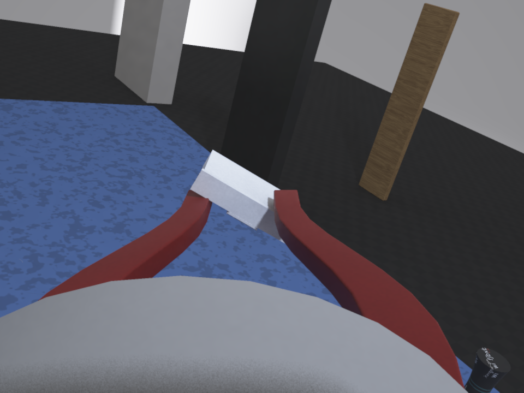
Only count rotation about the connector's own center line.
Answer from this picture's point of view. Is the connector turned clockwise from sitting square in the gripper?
yes
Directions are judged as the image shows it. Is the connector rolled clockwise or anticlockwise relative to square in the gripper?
clockwise
